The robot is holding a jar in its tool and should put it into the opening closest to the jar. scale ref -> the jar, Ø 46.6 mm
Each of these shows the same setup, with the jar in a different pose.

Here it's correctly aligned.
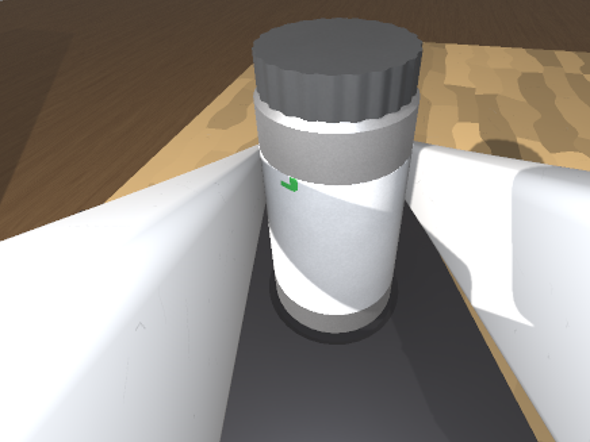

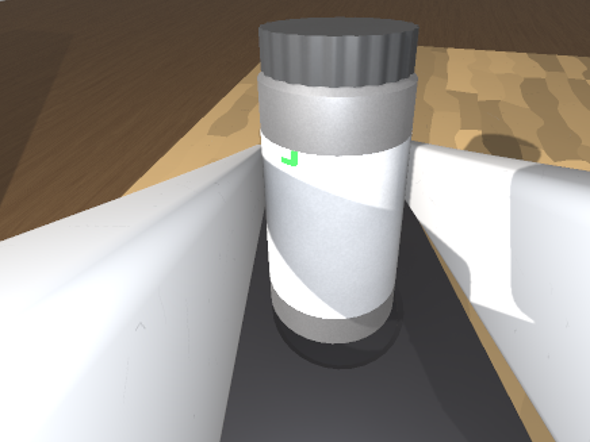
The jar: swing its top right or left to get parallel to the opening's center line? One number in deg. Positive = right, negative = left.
-0.4
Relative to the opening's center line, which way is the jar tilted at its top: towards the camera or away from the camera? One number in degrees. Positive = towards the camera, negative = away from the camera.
-9.9
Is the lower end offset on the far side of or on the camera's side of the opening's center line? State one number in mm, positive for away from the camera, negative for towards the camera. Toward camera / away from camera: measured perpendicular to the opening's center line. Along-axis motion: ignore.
-2
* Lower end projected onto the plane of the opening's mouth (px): (331, 305)
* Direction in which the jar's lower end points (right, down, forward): [0.01, 0.91, 0.41]
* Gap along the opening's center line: 8 mm

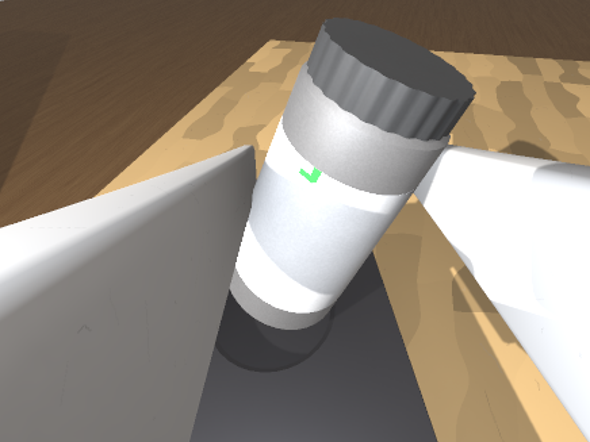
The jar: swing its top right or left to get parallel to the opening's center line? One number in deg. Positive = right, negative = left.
-21.9
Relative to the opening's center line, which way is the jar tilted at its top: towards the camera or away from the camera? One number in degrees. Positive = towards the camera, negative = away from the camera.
+4.3
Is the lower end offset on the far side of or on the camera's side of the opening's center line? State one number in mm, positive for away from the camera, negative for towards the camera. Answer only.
+4
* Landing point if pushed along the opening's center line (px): (282, 293)
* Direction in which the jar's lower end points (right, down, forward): [-0.35, 0.77, 0.53]
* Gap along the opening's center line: 12 mm

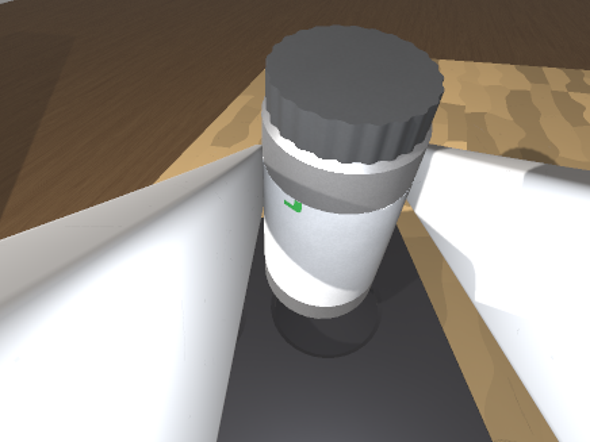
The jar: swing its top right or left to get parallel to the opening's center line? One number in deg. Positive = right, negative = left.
-5.7
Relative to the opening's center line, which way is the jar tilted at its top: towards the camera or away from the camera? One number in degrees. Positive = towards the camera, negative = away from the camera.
+10.0
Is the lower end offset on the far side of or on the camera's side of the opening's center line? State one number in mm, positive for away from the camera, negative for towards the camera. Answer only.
-1
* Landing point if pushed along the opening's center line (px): (319, 302)
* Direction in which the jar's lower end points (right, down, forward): [-0.06, 0.72, 0.69]
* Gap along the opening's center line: 27 mm

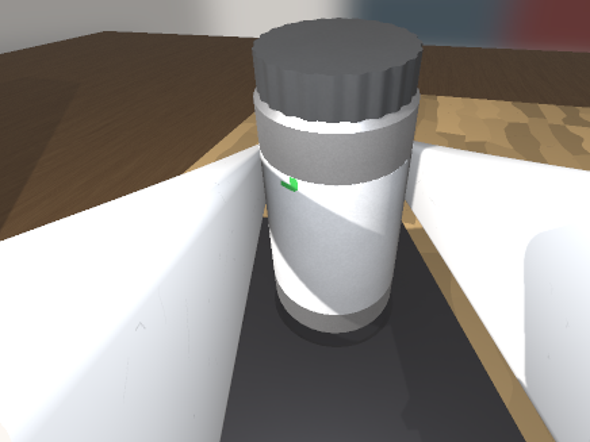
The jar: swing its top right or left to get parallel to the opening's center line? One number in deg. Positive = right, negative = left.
+0.5
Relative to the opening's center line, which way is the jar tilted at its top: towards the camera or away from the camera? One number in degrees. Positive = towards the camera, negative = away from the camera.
+8.0
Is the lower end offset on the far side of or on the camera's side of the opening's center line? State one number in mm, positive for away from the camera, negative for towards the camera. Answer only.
-8
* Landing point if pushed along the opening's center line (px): (332, 308)
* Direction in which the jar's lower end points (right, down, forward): [0.03, 0.83, 0.56]
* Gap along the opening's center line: 16 mm

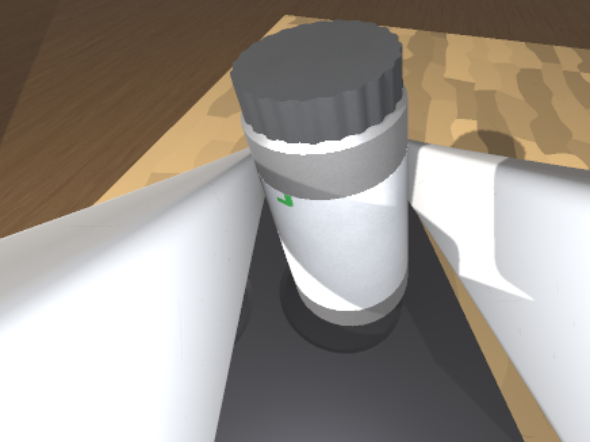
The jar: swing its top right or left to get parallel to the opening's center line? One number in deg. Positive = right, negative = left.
+9.9
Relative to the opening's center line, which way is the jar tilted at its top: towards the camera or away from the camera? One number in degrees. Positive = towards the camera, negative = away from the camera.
+2.8
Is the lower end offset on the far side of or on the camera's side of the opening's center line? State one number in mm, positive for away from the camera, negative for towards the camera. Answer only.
+3
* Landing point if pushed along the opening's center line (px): (348, 285)
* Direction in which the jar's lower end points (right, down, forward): [0.17, 0.77, 0.61]
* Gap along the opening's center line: 10 mm

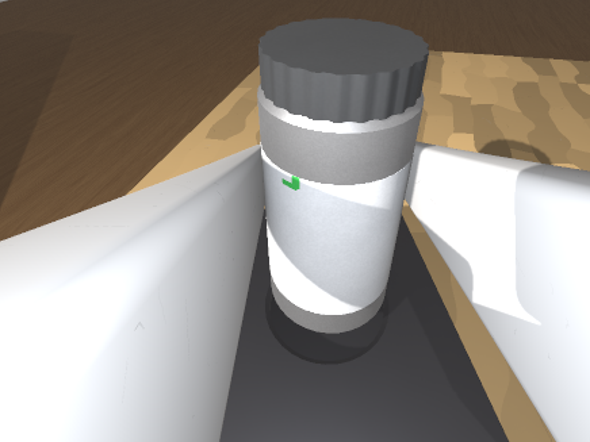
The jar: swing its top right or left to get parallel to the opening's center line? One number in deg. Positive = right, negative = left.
-2.1
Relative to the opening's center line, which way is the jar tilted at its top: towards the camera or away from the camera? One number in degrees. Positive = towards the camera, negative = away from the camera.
-0.2
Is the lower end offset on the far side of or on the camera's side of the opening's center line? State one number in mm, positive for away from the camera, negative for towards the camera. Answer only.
+1
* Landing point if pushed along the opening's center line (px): (327, 298)
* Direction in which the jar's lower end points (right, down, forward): [0.00, 0.83, 0.56]
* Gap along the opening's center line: 12 mm
